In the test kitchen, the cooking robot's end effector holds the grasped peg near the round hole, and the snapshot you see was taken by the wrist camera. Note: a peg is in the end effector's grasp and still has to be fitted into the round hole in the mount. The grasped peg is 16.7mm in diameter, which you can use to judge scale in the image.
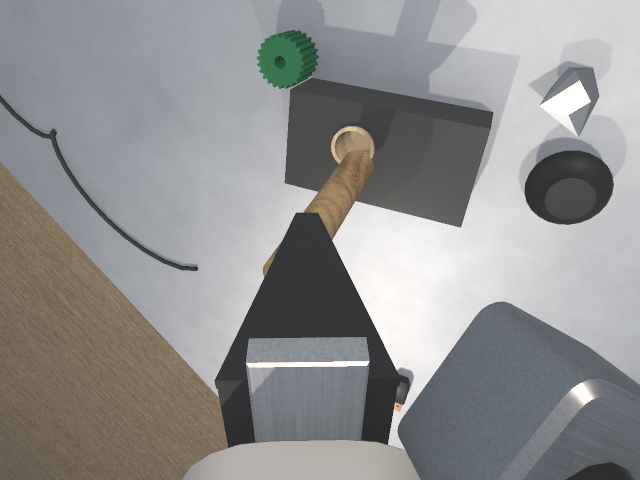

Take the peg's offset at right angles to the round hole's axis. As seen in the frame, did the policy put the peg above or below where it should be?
Below

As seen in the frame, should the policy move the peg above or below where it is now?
Above

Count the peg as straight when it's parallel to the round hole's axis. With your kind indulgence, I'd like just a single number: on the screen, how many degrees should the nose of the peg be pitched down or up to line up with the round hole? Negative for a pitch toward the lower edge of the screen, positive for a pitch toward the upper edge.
-4.5°

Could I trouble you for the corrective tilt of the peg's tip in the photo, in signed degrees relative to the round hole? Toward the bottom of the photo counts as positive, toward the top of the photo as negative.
+4.5°

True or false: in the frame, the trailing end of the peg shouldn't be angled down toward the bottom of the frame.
True

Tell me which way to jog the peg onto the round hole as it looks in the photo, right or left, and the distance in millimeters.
Left, 7.0 millimeters

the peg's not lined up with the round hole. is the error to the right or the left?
to the right
